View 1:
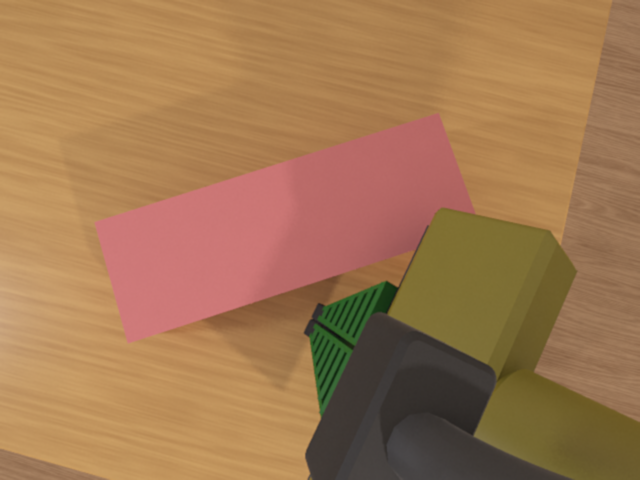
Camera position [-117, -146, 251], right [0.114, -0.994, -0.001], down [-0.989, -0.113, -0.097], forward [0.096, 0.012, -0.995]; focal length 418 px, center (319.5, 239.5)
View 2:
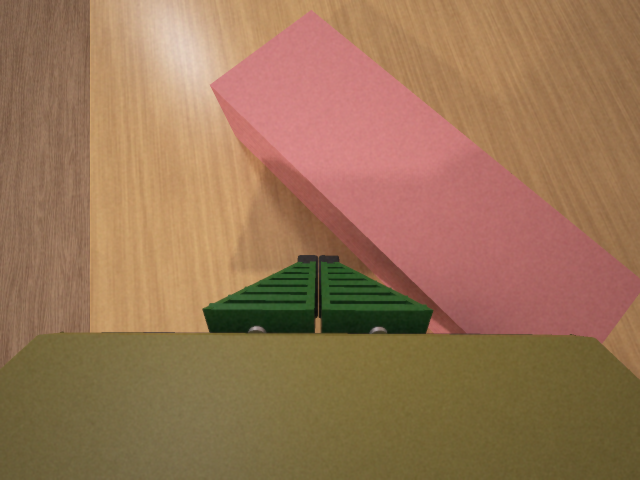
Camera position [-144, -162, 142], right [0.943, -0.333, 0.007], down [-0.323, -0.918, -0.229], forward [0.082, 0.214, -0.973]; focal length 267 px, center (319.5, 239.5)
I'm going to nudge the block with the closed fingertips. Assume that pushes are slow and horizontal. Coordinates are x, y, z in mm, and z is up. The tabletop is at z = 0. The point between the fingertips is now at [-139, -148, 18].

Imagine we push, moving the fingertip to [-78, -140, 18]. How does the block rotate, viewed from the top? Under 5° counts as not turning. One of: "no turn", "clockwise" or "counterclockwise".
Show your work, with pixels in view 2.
The push goes from [318, 268] to [431, 212].
In view 2, it goes mostly right.
The center of mass is at [396, 193].
The push's line passes below the center of mass.
Pushing right, below the center of mass, turns it counterclockwise.
Answer: counterclockwise
